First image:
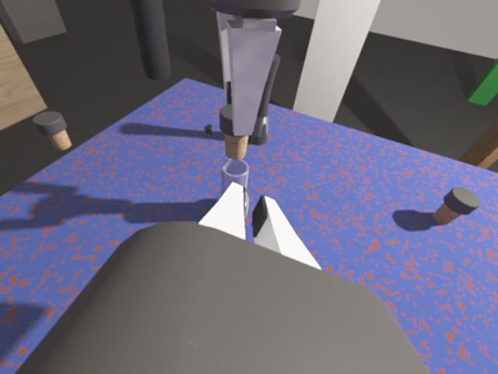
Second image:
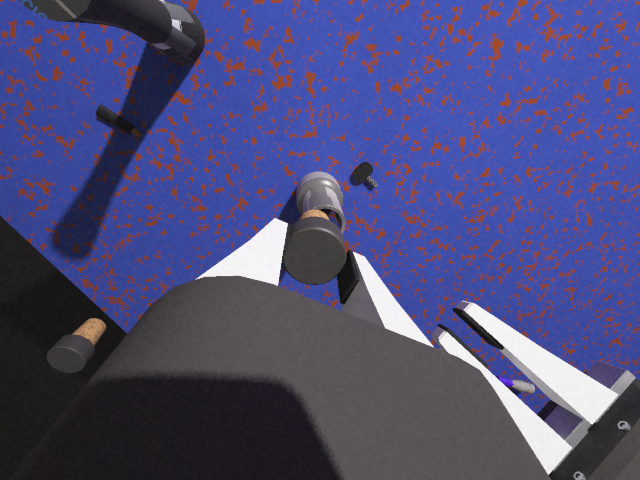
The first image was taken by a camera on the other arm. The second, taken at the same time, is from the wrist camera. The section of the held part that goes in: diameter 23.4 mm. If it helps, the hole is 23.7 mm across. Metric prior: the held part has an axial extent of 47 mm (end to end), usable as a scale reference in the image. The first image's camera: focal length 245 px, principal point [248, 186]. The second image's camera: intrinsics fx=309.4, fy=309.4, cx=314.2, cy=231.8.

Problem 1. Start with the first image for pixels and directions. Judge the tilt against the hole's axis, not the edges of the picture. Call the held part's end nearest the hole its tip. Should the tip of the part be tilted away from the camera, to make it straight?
Yes
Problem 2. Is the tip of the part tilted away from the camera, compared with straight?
No
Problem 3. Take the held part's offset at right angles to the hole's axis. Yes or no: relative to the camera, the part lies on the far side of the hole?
Yes
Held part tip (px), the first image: [235, 153]
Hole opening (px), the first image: [235, 166]
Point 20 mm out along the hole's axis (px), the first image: [236, 151]
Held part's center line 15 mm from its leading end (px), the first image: [235, 141]
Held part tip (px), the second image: [314, 224]
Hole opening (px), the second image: [324, 225]
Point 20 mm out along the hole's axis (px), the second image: [327, 237]
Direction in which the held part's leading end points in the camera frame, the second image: [0.00, -0.38, 0.92]
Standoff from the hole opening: 10.3 mm
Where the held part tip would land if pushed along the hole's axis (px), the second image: [313, 218]
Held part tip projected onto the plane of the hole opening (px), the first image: [234, 161]
